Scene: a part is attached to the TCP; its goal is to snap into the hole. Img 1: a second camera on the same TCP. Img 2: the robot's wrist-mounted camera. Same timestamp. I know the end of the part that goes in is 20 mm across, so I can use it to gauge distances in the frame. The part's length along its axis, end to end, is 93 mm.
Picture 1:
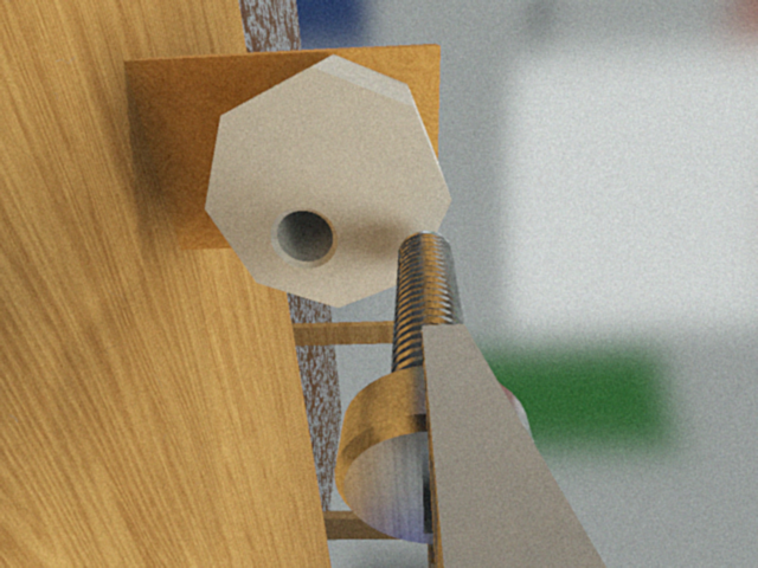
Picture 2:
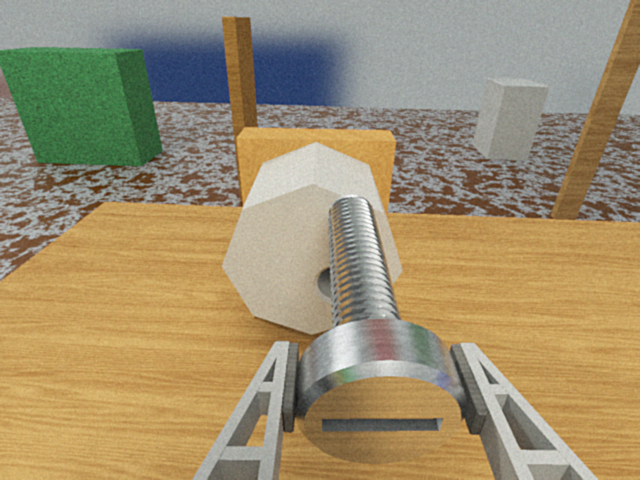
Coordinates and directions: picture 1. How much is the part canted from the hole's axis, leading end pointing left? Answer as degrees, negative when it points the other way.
-3

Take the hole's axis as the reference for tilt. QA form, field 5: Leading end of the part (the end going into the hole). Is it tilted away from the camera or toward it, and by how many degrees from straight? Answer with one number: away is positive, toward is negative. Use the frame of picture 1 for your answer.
-2°

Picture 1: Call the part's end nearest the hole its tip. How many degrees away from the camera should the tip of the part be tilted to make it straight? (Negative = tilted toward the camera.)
2°

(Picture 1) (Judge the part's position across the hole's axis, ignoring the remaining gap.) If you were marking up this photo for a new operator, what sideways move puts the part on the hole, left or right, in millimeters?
Left, 44.8 mm

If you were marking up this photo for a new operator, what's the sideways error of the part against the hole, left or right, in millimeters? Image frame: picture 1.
Right, 44.8 mm
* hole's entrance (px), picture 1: [304, 239]
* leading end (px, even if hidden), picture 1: [425, 253]
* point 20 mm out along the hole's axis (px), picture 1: [294, 264]
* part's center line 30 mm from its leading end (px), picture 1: [427, 300]
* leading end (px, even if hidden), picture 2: [350, 214]
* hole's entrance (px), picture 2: [338, 285]
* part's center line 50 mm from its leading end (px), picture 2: [362, 292]
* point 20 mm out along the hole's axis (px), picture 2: [339, 311]
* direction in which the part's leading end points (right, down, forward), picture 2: [0.00, -0.55, 0.83]
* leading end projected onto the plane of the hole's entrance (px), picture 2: [349, 205]
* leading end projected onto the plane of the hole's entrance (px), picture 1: [423, 243]

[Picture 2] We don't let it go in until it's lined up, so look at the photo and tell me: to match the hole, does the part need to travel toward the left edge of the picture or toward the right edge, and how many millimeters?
Toward the left edge, 8.2 mm

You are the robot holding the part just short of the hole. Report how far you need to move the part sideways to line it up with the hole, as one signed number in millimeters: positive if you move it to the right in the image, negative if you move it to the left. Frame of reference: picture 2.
-8.2 mm

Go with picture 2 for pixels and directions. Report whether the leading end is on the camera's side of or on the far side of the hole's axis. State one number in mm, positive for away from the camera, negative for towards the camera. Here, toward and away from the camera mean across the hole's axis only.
-44.2
